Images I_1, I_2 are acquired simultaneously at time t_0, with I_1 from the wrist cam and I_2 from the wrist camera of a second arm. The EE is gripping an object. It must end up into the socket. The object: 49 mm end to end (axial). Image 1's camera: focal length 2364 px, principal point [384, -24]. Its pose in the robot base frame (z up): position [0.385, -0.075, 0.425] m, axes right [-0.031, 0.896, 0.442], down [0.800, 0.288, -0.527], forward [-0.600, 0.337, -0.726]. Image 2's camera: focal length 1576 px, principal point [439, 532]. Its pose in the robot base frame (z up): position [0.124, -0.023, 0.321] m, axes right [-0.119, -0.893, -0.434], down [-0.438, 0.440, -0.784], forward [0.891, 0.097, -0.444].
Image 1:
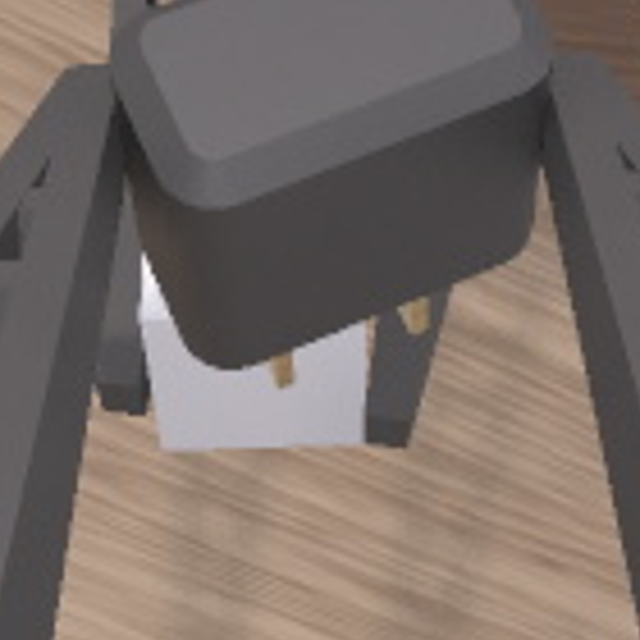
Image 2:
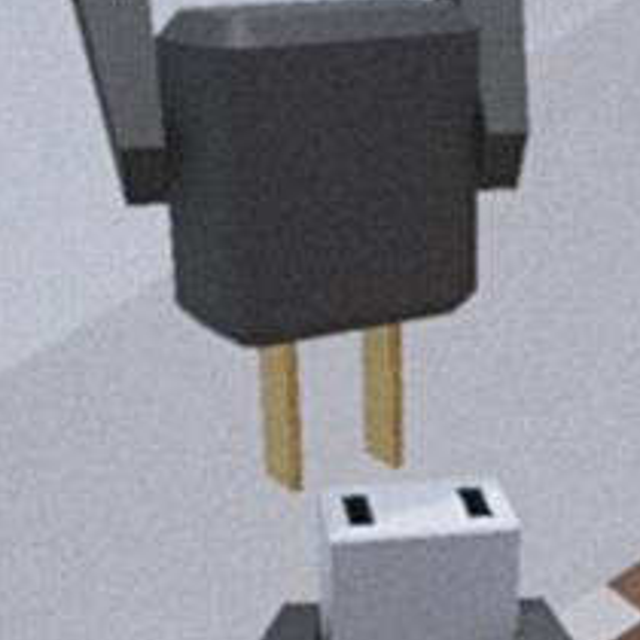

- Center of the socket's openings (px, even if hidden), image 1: [252, 256]
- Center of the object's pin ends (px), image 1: [338, 331]
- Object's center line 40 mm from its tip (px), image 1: [333, 100]
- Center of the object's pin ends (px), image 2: [335, 472]
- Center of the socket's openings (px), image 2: [416, 506]
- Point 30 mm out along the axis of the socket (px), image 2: [419, 233]
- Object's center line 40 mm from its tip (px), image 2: [321, 102]
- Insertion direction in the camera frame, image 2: [-0.02, 0.89, 0.47]
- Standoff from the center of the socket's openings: 0.5 mm
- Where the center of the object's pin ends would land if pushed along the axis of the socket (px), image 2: [335, 477]
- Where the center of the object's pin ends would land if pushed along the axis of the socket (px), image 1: [339, 334]
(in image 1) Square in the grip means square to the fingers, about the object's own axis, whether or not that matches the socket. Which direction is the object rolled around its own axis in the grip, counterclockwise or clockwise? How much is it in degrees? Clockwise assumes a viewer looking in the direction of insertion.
Counterclockwise, 22°
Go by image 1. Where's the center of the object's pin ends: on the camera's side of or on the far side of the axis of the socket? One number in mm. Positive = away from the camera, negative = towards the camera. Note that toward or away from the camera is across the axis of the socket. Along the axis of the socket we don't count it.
-8.9
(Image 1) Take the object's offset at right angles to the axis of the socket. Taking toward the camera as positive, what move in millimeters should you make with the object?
-8.9 mm
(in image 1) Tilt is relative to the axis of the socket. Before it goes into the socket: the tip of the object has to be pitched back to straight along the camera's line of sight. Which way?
Toward the lens
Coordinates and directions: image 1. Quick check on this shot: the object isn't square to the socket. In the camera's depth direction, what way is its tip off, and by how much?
Away from the camera, 5°
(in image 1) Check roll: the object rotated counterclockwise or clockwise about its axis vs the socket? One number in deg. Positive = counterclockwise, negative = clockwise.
+22
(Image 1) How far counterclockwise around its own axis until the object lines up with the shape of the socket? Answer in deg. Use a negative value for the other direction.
-22
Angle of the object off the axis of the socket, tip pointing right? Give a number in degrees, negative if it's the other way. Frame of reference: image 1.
0
